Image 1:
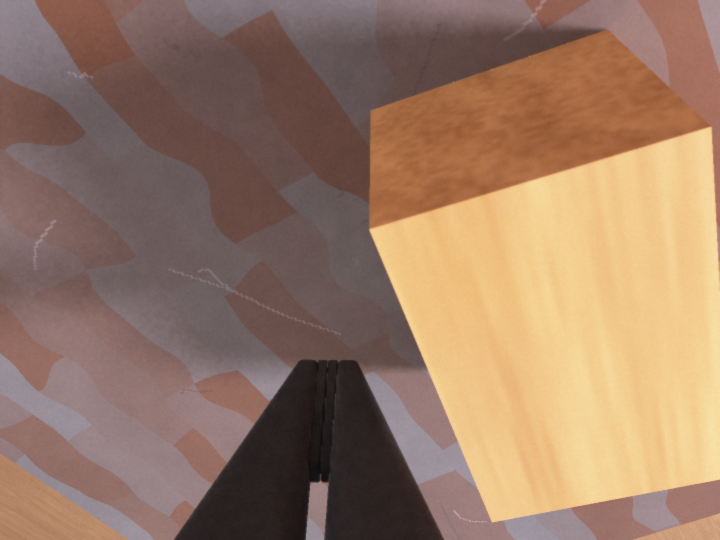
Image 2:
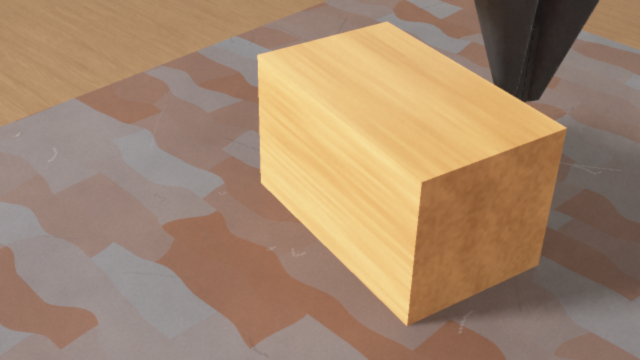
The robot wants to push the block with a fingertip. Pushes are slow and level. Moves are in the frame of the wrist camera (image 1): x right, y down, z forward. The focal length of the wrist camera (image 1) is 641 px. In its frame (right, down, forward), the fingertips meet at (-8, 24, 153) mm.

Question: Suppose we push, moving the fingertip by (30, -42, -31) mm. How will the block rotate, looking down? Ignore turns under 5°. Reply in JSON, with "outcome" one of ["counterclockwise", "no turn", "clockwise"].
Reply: {"outcome": "clockwise"}
